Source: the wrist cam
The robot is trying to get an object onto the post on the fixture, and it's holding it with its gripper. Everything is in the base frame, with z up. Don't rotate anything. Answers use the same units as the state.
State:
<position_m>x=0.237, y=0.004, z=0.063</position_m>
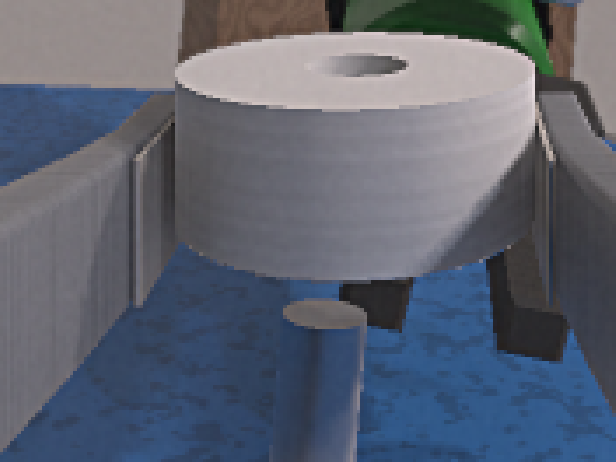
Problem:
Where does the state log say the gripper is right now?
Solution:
x=0.237, y=0.004, z=0.063
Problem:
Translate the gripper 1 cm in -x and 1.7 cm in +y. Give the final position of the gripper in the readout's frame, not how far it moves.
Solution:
x=0.227, y=0.021, z=0.063
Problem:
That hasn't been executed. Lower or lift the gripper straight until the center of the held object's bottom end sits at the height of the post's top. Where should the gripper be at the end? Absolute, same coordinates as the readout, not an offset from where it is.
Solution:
x=0.237, y=0.004, z=0.049
